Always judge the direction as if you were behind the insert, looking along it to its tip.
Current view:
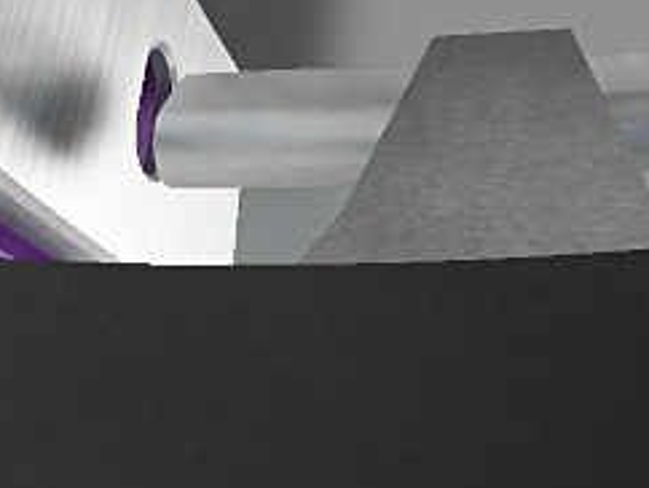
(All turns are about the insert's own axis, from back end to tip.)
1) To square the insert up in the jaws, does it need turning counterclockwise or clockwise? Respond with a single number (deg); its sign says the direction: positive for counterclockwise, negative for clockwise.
-4
